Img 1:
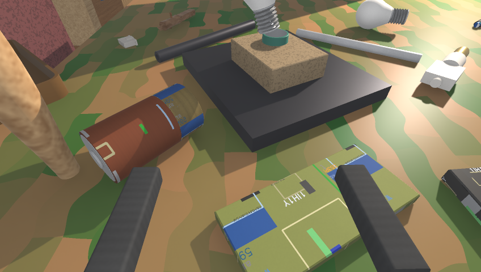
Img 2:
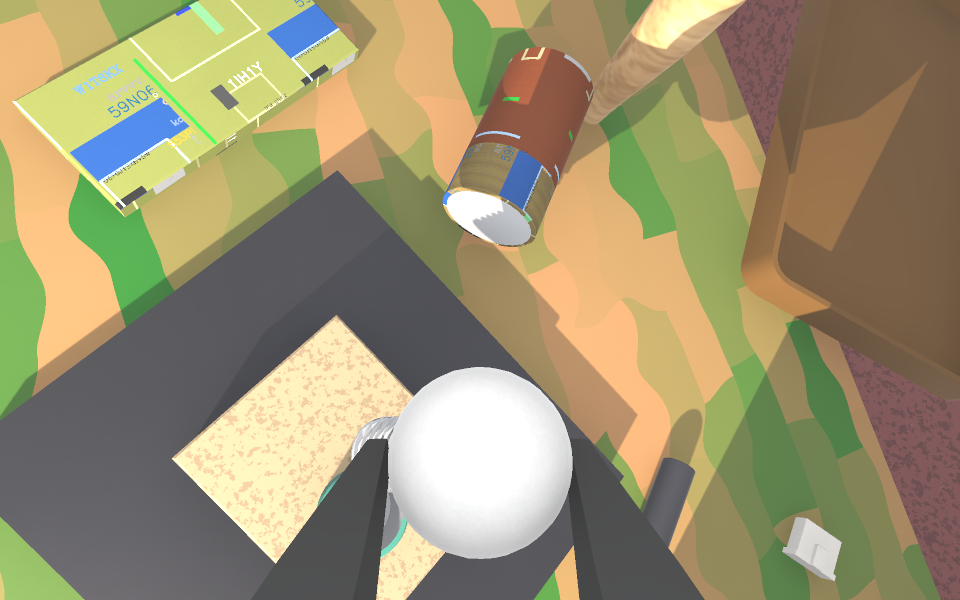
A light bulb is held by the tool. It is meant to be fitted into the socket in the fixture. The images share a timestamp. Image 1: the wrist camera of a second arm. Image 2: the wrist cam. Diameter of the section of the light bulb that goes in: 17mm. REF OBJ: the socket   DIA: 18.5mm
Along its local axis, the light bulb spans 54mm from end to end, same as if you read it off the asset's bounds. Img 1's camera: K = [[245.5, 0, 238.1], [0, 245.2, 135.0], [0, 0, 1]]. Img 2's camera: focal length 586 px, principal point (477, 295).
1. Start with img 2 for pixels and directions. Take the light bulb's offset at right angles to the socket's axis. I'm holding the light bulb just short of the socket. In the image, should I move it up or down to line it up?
down
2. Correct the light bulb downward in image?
Yes
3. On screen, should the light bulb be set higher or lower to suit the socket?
lower
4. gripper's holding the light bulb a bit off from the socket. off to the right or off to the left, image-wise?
to the right
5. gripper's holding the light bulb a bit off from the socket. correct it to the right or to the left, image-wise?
to the left
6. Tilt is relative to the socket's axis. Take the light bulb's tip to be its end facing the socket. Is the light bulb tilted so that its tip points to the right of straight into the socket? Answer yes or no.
no
